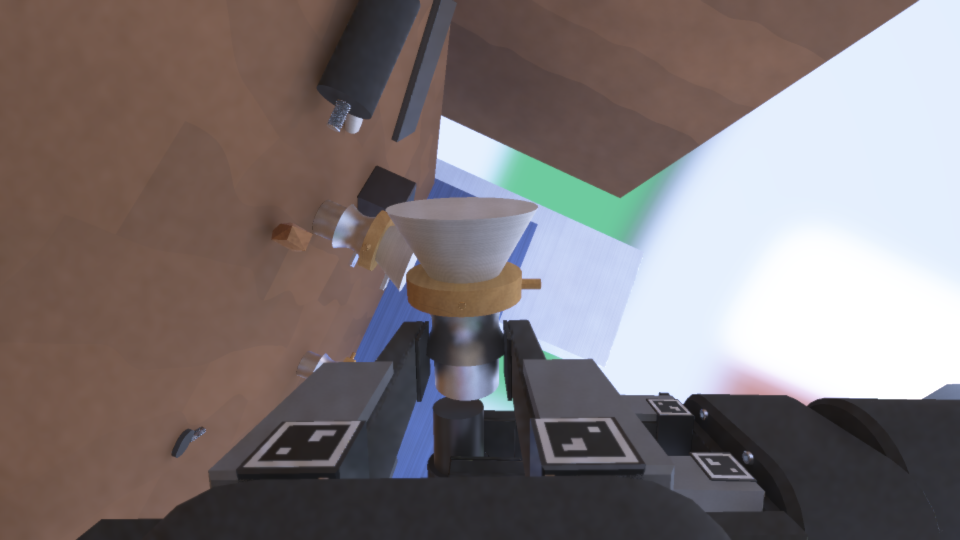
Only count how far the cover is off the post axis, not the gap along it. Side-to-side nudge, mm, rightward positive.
-4.0 mm
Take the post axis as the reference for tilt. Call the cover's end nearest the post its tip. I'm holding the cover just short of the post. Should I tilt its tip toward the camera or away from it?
Toward the camera.
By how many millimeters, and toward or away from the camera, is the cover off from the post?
3.0 mm away from the camera.
